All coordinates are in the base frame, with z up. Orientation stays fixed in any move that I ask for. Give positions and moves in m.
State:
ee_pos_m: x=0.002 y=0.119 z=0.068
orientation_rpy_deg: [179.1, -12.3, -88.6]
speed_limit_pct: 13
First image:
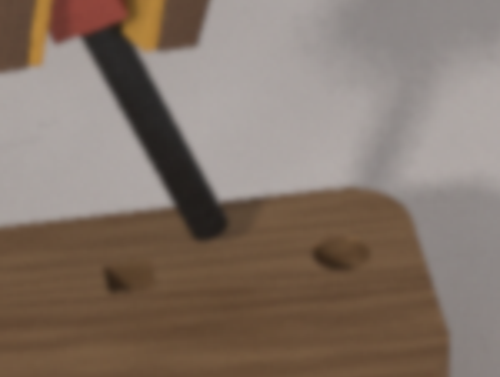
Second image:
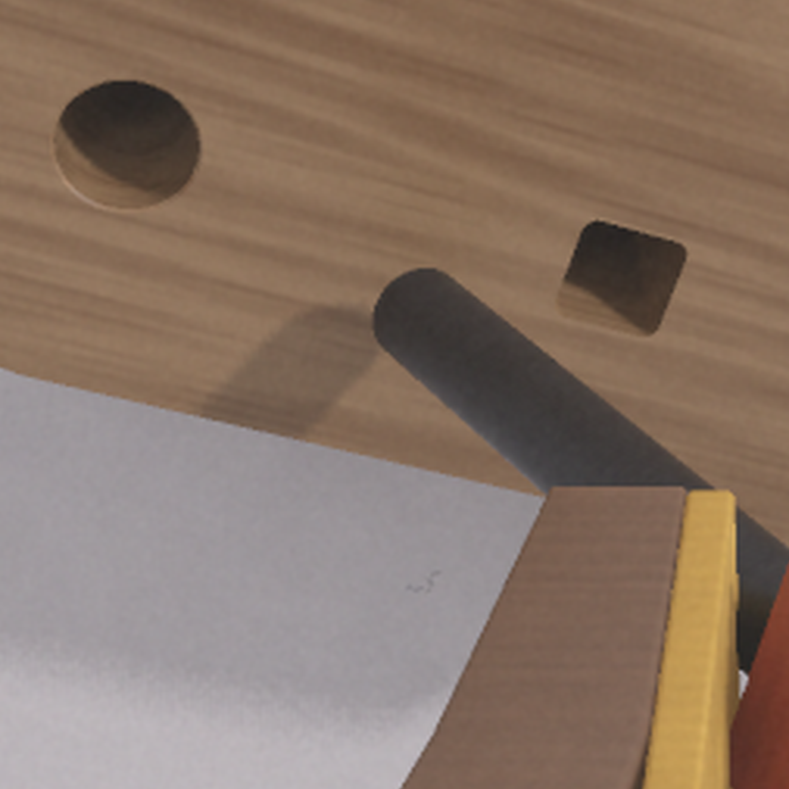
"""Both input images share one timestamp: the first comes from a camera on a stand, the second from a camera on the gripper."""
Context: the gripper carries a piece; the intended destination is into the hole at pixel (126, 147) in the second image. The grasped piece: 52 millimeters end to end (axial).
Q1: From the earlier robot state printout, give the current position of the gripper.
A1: x=0.002 y=0.119 z=0.068
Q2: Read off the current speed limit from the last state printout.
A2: 13%
